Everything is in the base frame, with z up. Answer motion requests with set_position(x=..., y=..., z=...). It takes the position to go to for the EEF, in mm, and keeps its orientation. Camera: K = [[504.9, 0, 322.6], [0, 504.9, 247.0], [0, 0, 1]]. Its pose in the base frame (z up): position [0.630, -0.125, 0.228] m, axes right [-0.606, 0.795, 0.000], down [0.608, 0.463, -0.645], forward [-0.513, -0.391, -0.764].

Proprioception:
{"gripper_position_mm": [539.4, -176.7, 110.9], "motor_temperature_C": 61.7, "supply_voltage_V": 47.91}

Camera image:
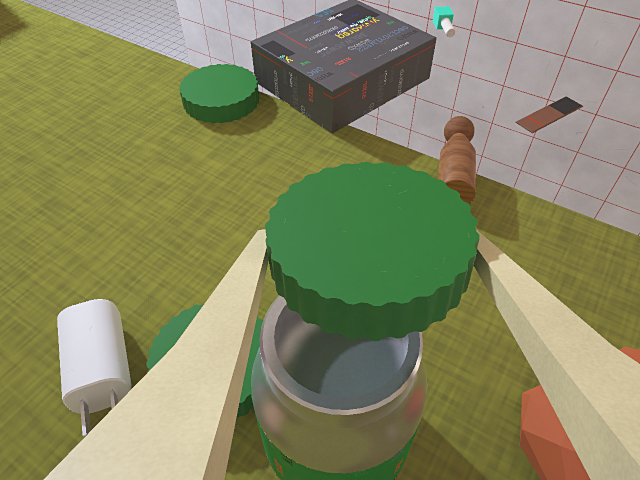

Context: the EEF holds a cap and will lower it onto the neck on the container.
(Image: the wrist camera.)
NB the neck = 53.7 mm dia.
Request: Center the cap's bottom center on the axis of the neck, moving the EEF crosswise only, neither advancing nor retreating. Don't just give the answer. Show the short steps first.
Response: Now at [539.4, -176.7, 110.9]
Move by [12.6, -0.3, 0.0]
x: 539.4 + 12.6 = 552.0
y: -176.7 - 0.3 = -177.0
z: 110.9 + 0.0 = 110.9
Final answer: set_position(x=552.0, y=-177.0, z=110.9)
